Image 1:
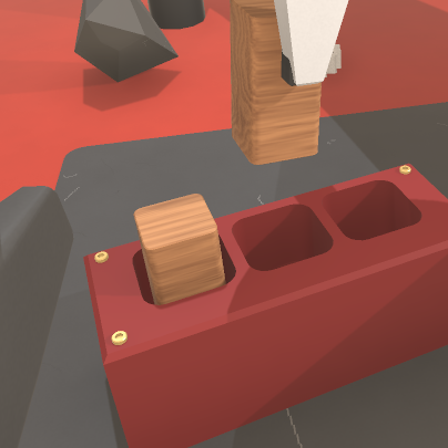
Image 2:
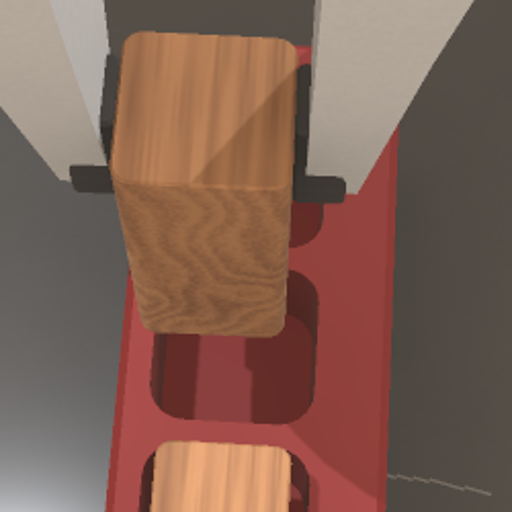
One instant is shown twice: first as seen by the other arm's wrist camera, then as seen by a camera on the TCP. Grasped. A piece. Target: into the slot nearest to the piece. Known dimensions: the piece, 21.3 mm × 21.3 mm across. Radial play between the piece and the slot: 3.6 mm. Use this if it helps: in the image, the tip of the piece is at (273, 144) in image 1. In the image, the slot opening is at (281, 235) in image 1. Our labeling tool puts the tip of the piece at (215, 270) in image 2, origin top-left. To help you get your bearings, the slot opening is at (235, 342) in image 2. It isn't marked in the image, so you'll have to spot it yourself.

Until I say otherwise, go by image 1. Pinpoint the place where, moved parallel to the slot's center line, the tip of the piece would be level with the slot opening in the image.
(281, 230)

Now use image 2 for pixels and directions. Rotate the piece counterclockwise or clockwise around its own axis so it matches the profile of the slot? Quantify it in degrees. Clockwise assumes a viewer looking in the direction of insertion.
1 deg clockwise

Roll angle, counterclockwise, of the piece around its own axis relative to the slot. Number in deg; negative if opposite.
1

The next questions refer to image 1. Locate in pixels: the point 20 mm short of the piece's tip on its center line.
(275, 83)

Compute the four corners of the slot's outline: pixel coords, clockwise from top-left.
(226, 222), (305, 200), (339, 248), (254, 275)

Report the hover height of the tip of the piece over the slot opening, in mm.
33.2

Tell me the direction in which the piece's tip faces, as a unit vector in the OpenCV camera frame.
[-0.05, 0.88, 0.47]

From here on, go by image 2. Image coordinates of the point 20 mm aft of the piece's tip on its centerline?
(211, 205)

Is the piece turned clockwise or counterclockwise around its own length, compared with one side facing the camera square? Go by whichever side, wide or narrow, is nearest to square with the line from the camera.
Clockwise

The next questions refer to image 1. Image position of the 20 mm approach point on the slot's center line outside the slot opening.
(277, 184)

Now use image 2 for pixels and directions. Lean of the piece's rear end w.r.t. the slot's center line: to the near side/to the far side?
Far side

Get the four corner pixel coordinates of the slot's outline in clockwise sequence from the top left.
(160, 261), (320, 271), (312, 426), (146, 417)

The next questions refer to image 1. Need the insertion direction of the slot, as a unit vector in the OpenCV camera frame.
[0.04, 0.86, 0.51]

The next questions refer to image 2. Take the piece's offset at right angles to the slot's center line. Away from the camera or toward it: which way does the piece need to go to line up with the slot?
toward

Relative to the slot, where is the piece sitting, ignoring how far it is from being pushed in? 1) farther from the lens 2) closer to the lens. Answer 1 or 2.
1

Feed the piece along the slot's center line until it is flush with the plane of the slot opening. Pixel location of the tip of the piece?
(221, 336)

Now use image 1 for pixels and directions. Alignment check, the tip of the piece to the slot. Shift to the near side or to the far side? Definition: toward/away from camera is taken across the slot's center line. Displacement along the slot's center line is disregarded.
Near side
